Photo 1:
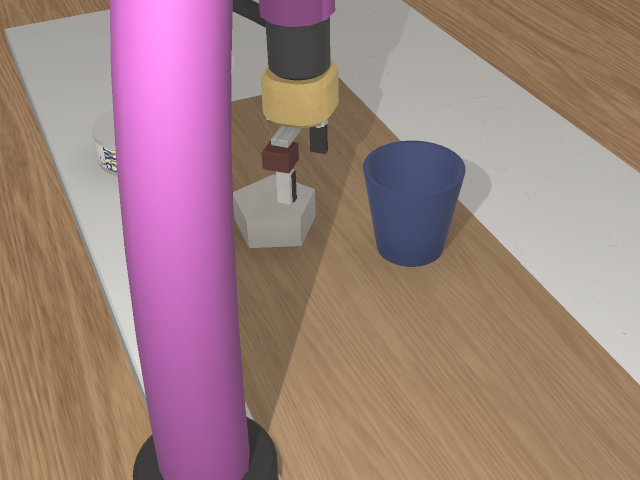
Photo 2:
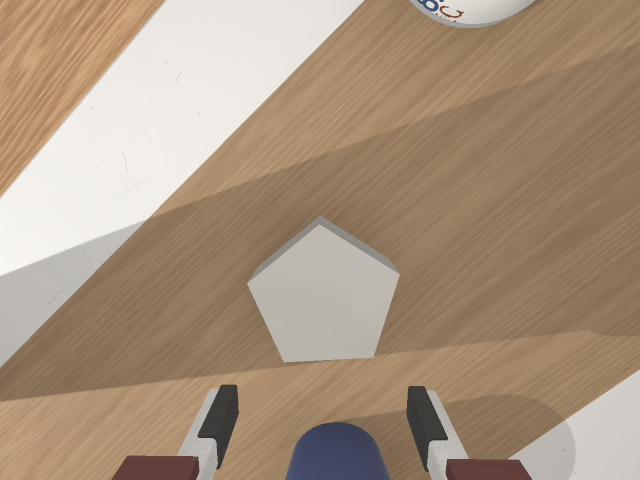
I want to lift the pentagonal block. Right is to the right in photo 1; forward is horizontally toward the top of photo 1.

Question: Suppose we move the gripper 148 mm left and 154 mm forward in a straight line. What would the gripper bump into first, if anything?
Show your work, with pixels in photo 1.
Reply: Path of the gripper's tip: [303, 174] to [155, 90]
Height above the table: 61 mm to 61 mm
Nothing is in the way.
Answer: Nothing
